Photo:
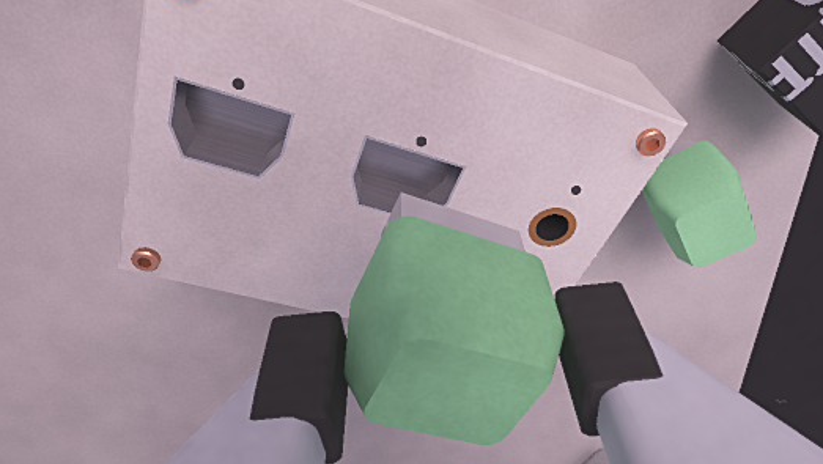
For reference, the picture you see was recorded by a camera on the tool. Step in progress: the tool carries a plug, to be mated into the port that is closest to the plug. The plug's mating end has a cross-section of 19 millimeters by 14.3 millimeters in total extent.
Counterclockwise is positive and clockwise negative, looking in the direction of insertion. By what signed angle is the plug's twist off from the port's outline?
-3°

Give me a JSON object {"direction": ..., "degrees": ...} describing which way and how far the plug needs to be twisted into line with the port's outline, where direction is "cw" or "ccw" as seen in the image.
{"direction": "ccw", "degrees": 3}

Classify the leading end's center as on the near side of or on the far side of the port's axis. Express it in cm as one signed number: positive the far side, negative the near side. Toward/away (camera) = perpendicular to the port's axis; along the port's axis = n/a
-0.58
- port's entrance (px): [403, 184]
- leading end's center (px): [441, 247]
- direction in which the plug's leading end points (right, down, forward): [-0.07, -0.58, 0.81]
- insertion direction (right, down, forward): [-0.07, -0.58, 0.81]

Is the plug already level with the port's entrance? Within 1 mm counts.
no
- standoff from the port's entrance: 2.70 cm
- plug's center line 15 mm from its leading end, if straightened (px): [449, 320]
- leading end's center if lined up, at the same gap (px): [404, 278]
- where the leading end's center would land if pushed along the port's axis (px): [432, 156]
